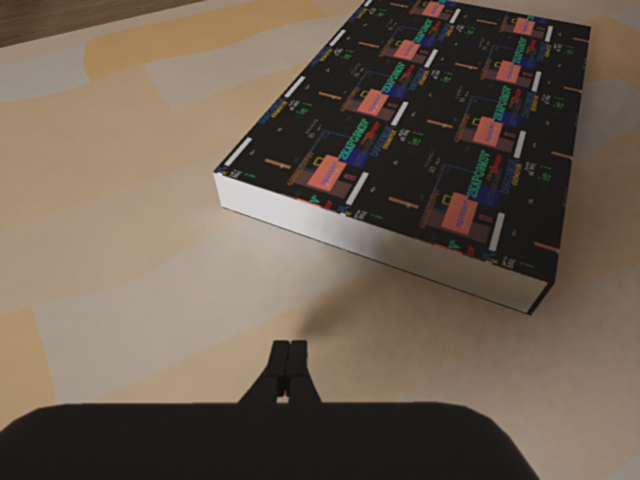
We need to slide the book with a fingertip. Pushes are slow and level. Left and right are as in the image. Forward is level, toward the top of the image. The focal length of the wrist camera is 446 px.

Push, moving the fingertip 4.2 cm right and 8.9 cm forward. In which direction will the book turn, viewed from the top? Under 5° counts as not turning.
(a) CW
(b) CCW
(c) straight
c
